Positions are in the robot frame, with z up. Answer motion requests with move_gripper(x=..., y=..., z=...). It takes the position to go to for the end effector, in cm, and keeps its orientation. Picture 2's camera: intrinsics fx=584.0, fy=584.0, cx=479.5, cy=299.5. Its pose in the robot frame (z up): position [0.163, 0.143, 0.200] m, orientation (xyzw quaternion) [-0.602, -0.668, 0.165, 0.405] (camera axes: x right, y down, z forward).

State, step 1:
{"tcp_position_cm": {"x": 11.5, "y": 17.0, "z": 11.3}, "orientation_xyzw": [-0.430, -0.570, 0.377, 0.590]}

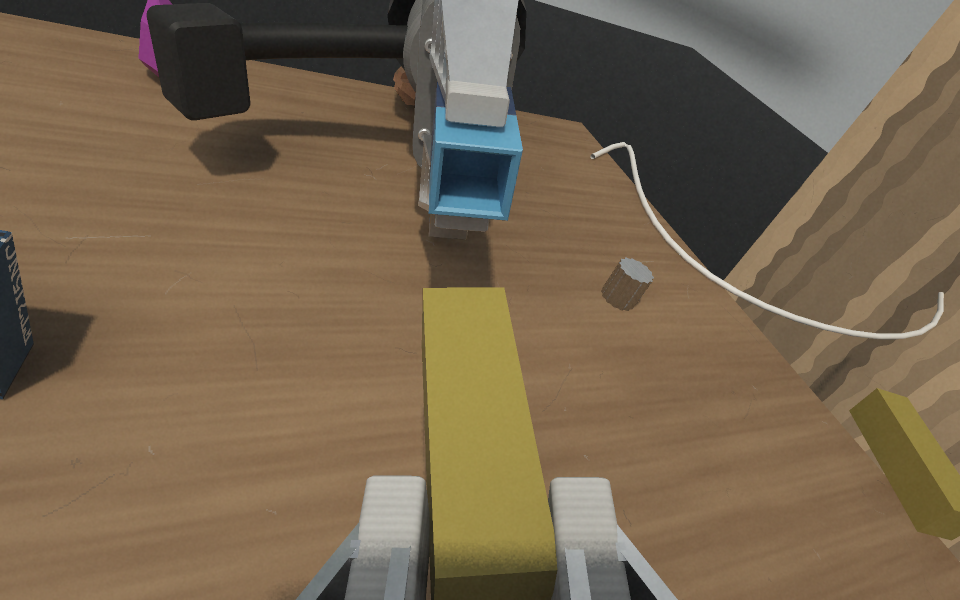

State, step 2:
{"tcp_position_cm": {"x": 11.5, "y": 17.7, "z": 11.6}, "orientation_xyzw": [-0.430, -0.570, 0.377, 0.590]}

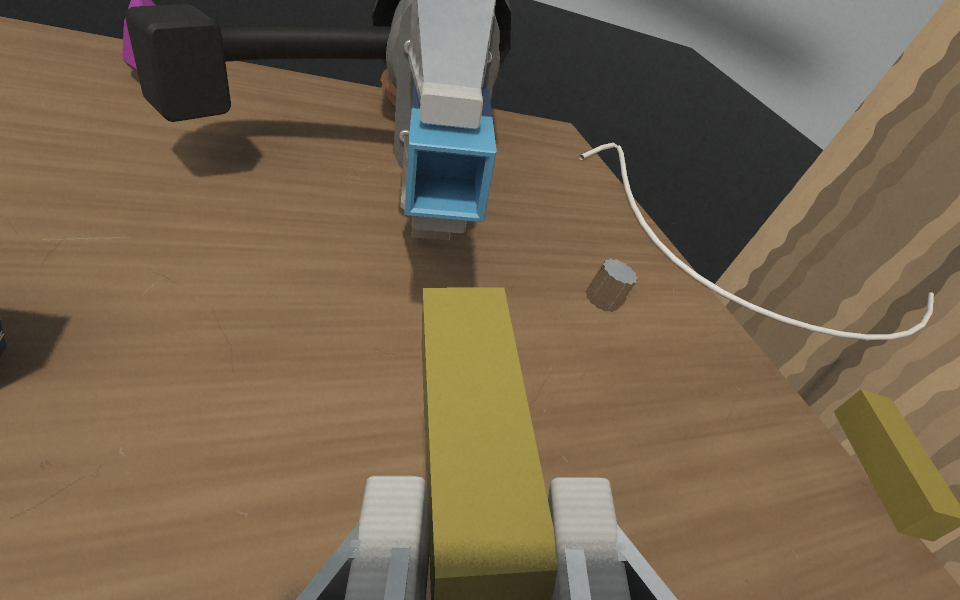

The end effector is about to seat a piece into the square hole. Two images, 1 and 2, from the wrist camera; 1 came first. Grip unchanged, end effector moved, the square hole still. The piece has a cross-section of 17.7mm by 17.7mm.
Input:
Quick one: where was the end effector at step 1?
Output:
{"x": 11.5, "y": 17.0, "z": 11.3}
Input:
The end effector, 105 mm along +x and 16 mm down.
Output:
move_gripper(x=22.0, y=17.7, z=10.0)
